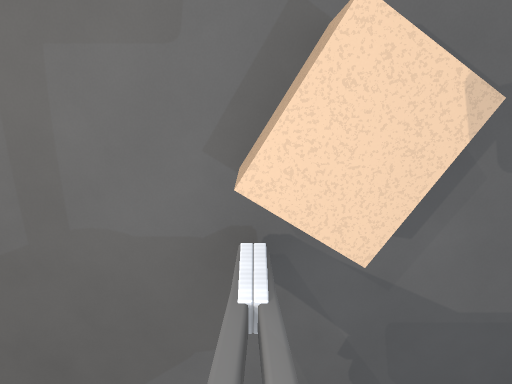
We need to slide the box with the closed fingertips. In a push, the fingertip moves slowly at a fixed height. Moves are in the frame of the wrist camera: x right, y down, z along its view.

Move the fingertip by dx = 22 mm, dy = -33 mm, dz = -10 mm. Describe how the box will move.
It slides along with almost no turn.

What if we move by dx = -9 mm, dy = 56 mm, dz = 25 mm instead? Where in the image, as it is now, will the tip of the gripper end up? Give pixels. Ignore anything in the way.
(238, 349)

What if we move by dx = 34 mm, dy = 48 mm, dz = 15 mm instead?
(317, 343)

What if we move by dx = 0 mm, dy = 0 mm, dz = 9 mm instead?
(253, 255)
